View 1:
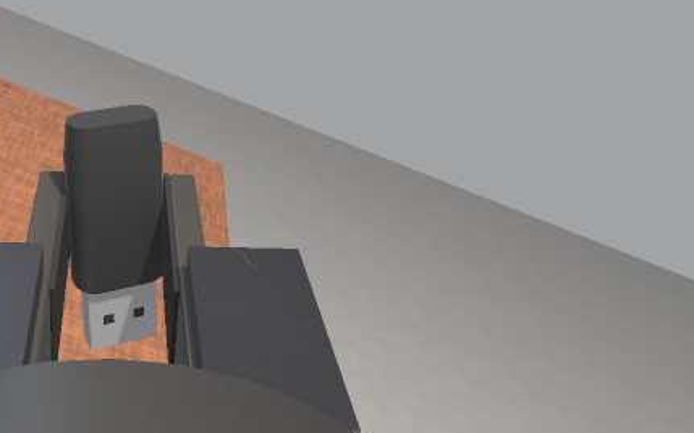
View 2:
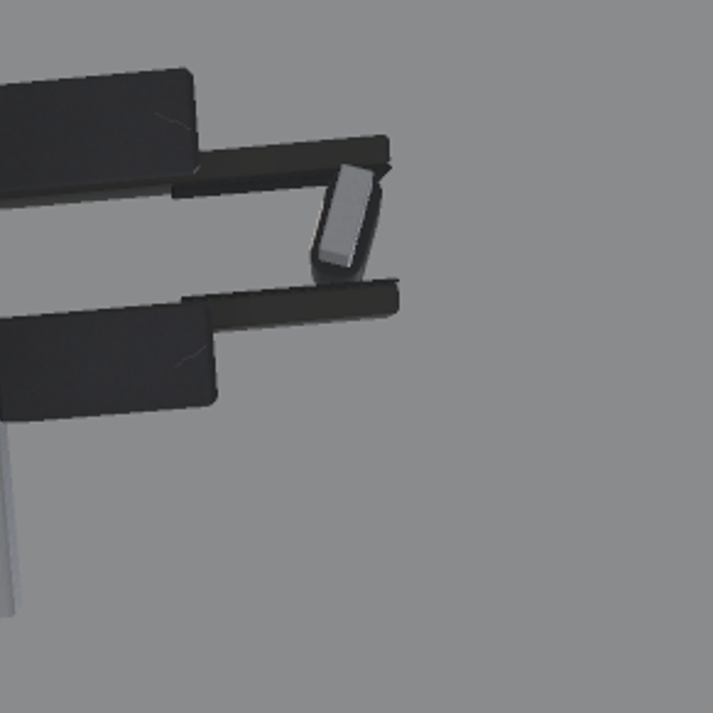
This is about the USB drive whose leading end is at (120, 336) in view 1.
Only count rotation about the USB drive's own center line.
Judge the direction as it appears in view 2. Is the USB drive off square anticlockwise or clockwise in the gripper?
clockwise
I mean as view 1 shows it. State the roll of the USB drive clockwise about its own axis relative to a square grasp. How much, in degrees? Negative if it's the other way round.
-19
